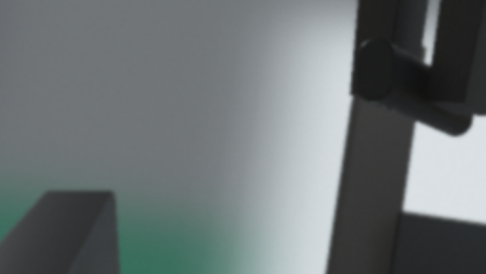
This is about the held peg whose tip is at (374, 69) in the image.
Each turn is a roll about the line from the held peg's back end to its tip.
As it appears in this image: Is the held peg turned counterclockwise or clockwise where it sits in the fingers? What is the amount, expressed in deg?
Counterclockwise, 9°
